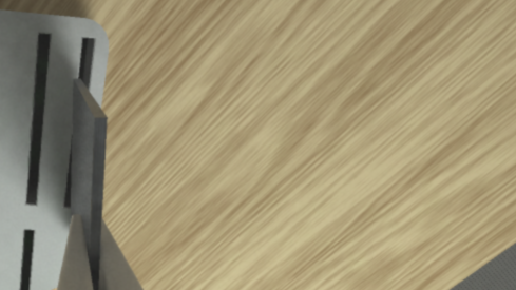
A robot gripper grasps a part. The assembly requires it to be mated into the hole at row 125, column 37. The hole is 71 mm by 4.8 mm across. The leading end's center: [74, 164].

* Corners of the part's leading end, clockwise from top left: [73, 78], [80, 78], [75, 237], [69, 237]

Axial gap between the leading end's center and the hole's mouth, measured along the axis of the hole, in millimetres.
Can't tell exactly from nearly end-on: probably 0 to 18 mm. A side view would settle it.

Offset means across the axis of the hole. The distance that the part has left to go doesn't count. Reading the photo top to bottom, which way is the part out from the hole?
Toward the bottom

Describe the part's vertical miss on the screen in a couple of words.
Too far down
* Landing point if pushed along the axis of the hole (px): [74, 161]
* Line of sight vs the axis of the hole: 11 degrees

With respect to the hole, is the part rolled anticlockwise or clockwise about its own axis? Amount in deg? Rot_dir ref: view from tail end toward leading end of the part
5 degrees anticlockwise

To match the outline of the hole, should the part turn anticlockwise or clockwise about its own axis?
Clockwise

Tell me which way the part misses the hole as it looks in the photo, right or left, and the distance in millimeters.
Right, 15.9 millimeters
